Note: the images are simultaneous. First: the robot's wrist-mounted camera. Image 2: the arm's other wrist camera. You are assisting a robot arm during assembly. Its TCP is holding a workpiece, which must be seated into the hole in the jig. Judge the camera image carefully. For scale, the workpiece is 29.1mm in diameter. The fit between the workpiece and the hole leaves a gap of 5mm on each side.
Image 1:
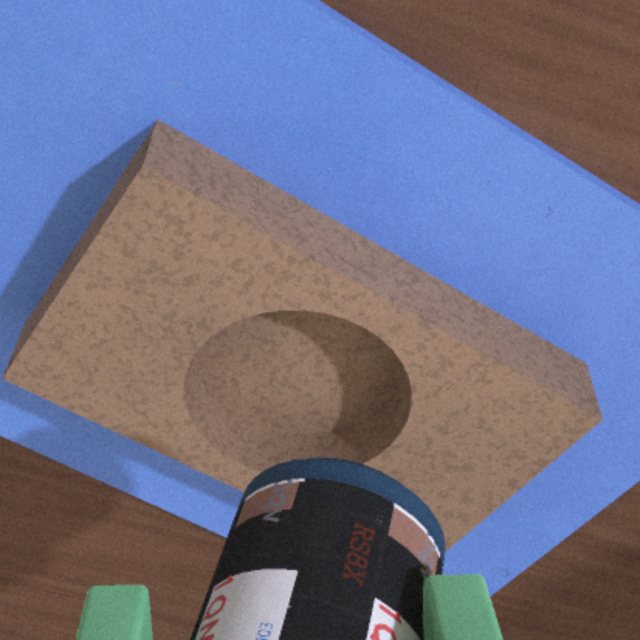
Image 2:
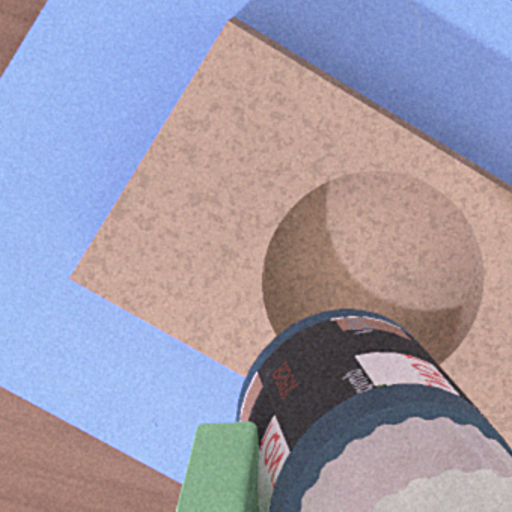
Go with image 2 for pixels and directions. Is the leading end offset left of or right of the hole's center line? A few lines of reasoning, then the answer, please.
Leading end at (335, 403), hole at (374, 280)
Gap along the axis ≈ 31.5 mm
Pushed straight in, it lands at (330, 324)
Its miss has a component of 49.4 px left
Scale that way ≈ 5.74 px/mm
Offset = 49.4 / 5.74 = 8.6 mm
=> Left
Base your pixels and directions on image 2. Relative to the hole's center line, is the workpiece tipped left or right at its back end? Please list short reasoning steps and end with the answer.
Leading end at (335, 403)
20 mm back along its center line: (372, 468)
If it were straight, that would be at (340, 474)
The difference has a component of 32.3 px right
At about 8.1 px/mm, that's 32.3 / 8.1 = 4.0 mm
Its back end leans asin(4.0 / 20) = 12° that way, so its leading end points left
=> Right
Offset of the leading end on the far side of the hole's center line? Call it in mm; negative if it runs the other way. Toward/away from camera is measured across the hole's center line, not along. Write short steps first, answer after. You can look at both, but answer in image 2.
Image 2: leading end at (335, 403), hole at (374, 280)
Image 1: leading end at (343, 520), hole at (297, 398)
Let g be the gap along the axis, d the offset away from image 2's camera, and s the offset to the right in image 2
s ≈ -8.6 mm
In image 2 it looks 15.6 mm out along the axis: 0.32 g + 0.95 d + 0.07 s = 15.6
In image 1 it looks 16.4 mm out along the axis: 0.7 g - 0.71 d + 0.11 s = 16.4
Solving: g = 31.4 mm, d = 6.5 mm
=> 6.5
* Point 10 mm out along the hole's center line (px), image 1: (294, 442)
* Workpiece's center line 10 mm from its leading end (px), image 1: (328, 580)
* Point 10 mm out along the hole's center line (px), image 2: (378, 299)
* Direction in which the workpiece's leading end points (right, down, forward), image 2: [-0.28, -0.08, 0.96]
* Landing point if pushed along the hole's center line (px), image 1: (344, 367)
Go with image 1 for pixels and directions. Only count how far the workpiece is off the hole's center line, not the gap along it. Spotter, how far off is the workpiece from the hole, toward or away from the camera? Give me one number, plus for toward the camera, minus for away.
+7.6 mm
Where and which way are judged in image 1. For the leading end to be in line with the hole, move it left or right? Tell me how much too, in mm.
7.7 mm left
